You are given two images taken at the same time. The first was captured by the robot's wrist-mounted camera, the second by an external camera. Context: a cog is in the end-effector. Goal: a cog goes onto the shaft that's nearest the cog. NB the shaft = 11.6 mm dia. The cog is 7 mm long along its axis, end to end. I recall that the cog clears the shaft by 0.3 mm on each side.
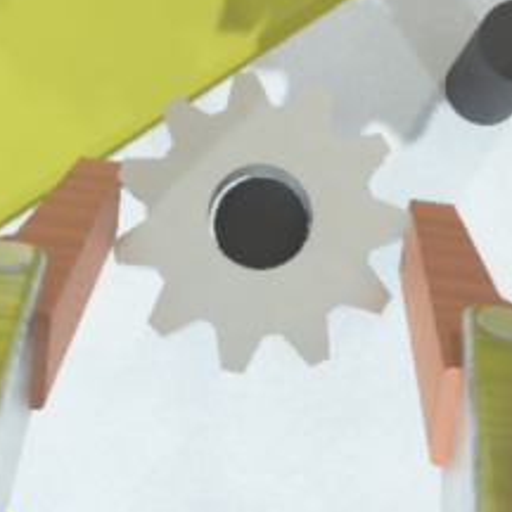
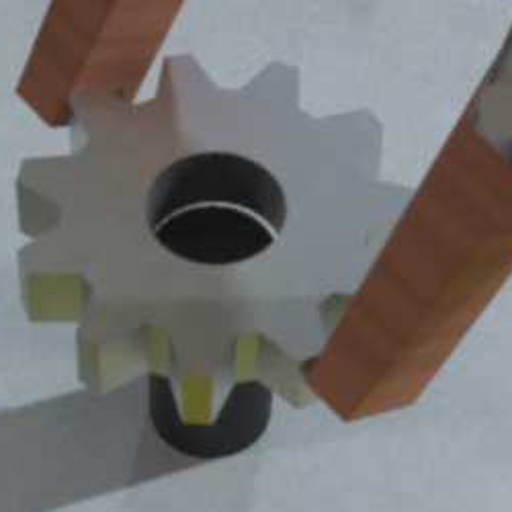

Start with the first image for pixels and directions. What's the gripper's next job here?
It's lined up and straight, so guide it straight on.
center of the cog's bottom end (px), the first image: (259, 224)
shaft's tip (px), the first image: (260, 223)
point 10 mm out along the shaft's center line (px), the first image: (262, 212)
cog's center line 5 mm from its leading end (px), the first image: (259, 218)
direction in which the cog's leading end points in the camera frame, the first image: [0.01, 0.33, 0.94]
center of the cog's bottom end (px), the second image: (215, 257)
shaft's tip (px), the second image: (212, 257)
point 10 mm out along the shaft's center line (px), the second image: (213, 188)
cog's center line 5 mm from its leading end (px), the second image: (215, 223)
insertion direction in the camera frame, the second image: [-0.07, 0.58, 0.81]
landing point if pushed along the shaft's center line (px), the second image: (215, 258)
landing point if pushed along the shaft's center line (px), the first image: (259, 224)
